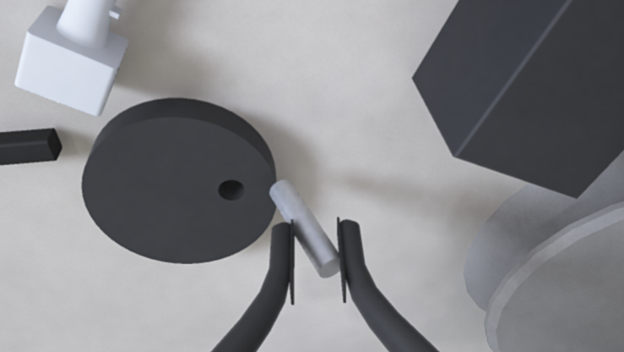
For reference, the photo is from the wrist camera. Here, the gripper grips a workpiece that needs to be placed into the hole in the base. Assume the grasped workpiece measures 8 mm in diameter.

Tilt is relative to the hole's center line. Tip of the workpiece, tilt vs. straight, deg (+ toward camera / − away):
4°

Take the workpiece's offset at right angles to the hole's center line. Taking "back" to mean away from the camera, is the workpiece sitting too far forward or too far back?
too far forward

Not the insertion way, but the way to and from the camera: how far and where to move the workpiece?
2.2 mm farther from the camera

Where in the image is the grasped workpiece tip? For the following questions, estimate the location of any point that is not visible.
(281, 189)

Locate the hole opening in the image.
(231, 190)

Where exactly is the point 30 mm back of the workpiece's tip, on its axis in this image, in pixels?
(324, 257)

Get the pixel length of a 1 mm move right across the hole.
3.1

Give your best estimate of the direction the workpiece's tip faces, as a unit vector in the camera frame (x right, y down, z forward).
[-0.45, -0.64, 0.63]

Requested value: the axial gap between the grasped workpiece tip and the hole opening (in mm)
2.8 mm

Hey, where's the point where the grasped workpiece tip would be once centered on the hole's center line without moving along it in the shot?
(231, 196)

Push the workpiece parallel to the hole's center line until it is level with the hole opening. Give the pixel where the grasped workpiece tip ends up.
(280, 183)

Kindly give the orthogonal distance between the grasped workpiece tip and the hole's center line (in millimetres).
15.9 mm
